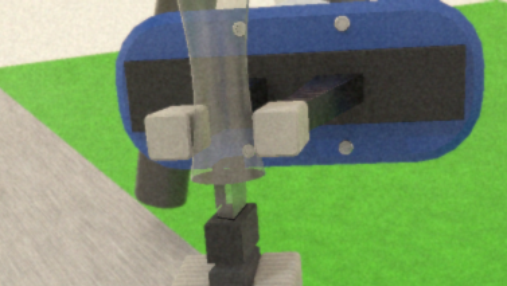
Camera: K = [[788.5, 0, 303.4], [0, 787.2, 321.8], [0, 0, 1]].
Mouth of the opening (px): x=231, y=212
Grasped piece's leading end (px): x=231, y=211
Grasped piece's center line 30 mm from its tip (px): x=219, y=62
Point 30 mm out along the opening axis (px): x=219, y=63

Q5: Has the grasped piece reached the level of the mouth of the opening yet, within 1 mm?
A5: Yes
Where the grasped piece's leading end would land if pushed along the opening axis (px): x=231, y=212
